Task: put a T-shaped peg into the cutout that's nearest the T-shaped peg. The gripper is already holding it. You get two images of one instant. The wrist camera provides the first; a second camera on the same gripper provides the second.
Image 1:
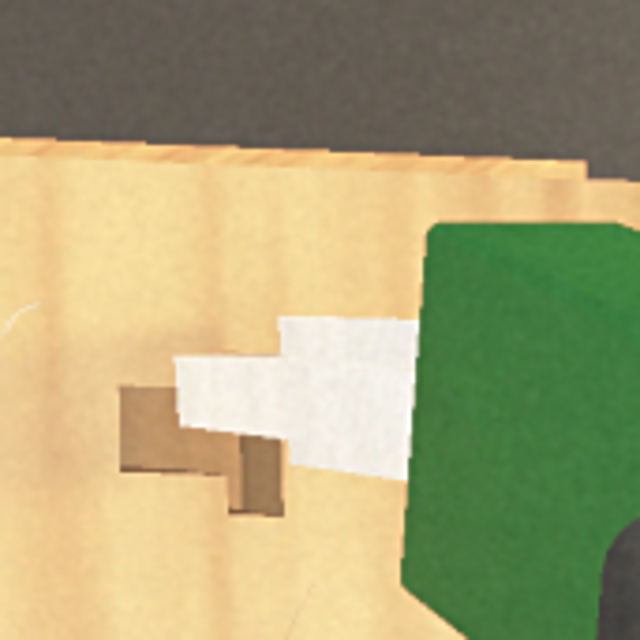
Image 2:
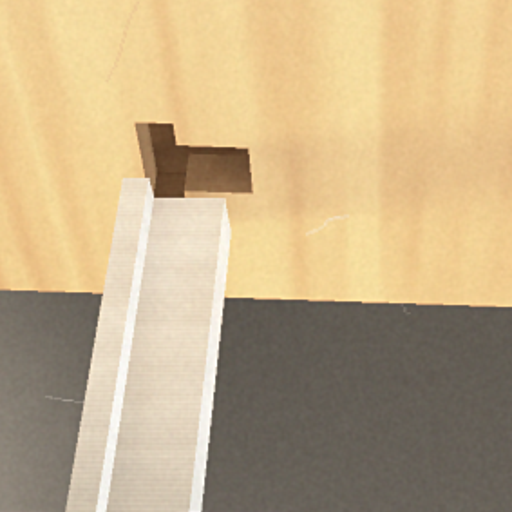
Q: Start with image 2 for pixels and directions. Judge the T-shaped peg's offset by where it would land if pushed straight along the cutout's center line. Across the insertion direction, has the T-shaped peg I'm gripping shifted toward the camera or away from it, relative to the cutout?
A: It has shifted away from the camera.
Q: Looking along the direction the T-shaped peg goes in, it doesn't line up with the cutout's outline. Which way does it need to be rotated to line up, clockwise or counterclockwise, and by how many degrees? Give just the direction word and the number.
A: clockwise 3
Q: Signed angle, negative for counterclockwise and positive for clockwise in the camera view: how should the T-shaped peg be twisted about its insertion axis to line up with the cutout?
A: 3°
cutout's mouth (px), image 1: [200, 431]
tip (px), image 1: [248, 390]
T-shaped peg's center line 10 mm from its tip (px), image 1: [350, 399]
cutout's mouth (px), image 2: [197, 169]
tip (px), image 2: [180, 213]
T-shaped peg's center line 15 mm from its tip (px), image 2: [161, 354]
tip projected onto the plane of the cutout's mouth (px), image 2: [183, 192]
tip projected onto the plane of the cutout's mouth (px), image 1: [224, 388]
